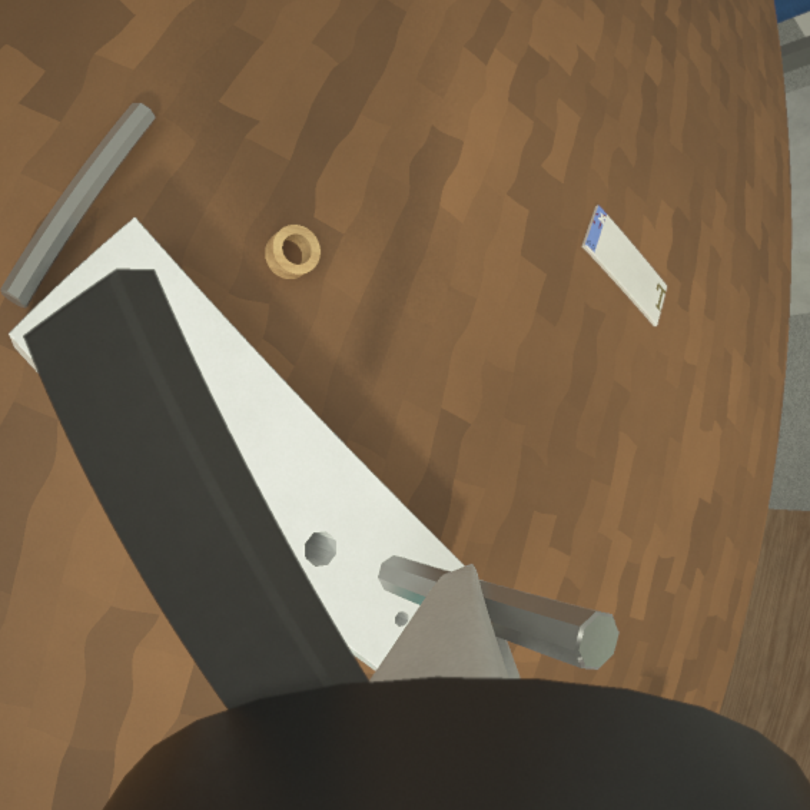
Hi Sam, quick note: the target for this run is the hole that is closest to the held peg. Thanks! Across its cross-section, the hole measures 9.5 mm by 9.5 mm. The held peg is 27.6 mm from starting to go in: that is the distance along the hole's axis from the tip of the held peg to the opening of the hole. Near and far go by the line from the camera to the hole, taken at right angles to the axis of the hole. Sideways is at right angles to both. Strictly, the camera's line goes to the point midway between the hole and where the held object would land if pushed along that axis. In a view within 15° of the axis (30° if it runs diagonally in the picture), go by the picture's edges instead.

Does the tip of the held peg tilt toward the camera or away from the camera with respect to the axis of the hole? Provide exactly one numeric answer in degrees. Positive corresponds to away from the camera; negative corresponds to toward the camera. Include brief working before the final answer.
If it were straight, the held peg would be seen about 34° from end-on
It's seen about 28° from end-on
Its tail end leans 34 - 28 = 6° toward the camera, so its tip points away from the camera
Answer: 6
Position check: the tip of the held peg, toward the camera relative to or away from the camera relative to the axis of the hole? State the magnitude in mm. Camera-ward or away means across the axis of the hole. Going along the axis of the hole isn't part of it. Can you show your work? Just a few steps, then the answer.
Tip at (394, 573), hole at (320, 549)
Gap along the axis ≈ 27.6 mm
Pushed straight in, it lands at (341, 554)
Its miss has a component of 21.7 px away from the camera
Scale that way ≈ 3.22 px/mm
Offset = 21.7 / 3.22 = 6.7 mm
Answer: away, 6.7 mm
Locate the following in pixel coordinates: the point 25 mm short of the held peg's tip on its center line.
(448, 593)
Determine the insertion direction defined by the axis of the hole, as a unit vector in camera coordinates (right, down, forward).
[-0.56, 0.04, 0.83]
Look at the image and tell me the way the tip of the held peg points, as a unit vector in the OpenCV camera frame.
[-0.47, 0.08, 0.88]
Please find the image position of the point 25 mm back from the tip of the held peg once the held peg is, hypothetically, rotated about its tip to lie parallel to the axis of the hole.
(459, 595)
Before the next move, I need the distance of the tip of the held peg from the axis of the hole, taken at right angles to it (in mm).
6.8 mm
